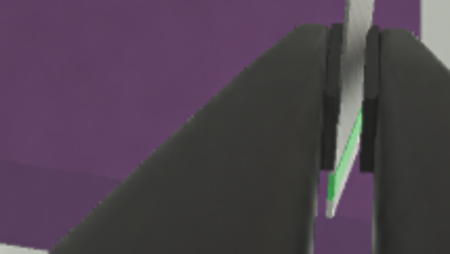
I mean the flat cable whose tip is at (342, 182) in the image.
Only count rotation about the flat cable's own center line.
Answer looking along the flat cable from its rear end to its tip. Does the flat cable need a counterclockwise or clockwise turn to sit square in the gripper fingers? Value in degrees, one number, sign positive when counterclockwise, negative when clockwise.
15
